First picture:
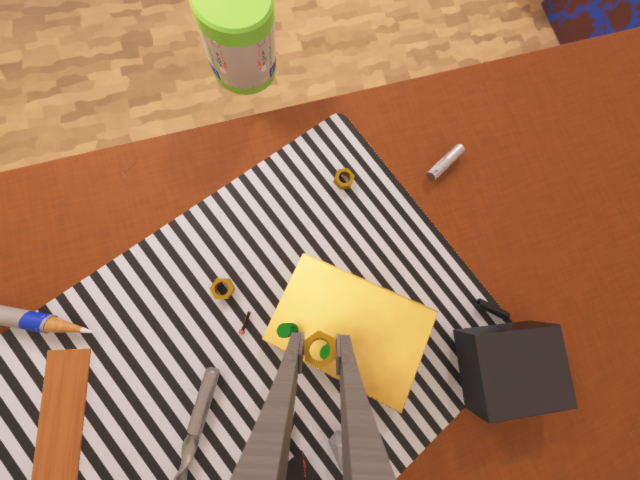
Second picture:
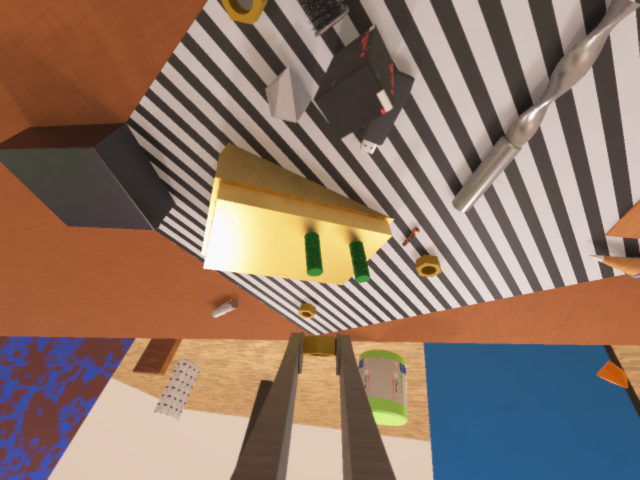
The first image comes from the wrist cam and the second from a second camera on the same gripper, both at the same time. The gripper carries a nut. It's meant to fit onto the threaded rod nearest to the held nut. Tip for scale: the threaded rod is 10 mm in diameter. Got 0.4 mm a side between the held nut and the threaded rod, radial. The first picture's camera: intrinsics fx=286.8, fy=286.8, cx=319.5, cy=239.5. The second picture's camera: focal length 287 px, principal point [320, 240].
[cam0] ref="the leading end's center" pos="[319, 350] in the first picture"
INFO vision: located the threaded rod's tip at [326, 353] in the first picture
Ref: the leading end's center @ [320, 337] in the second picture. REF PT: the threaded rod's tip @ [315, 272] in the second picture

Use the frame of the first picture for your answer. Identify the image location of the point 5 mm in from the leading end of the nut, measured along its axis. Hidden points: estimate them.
[319, 349]

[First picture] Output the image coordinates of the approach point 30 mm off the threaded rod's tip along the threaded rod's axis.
[320, 358]

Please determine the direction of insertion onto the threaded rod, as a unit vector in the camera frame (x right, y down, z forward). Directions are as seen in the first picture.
[0.13, 0.27, 0.95]

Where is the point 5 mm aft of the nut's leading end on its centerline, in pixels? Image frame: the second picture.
[319, 347]

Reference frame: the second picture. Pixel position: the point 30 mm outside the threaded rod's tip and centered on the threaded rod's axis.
[319, 323]

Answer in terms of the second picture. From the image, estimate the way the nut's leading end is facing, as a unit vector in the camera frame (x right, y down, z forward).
[0.04, -0.89, 0.45]

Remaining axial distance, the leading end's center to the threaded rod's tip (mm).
35.9 mm

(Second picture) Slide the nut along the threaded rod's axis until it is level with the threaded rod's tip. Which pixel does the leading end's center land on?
[314, 276]

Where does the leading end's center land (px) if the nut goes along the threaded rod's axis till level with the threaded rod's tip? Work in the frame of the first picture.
[327, 345]

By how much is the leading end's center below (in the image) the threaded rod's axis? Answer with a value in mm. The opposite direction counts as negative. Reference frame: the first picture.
-4.7

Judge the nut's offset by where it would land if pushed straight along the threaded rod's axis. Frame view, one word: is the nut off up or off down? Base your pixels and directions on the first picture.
up

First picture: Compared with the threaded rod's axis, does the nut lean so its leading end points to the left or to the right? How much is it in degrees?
left, 8 degrees

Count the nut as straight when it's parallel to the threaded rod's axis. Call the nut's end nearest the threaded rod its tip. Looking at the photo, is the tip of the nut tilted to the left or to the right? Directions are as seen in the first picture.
To the left.

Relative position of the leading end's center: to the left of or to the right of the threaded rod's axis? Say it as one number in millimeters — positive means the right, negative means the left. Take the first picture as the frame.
0.3

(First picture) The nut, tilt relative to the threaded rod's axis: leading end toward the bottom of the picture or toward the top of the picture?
down

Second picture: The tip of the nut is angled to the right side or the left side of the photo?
It is angled to the right side.
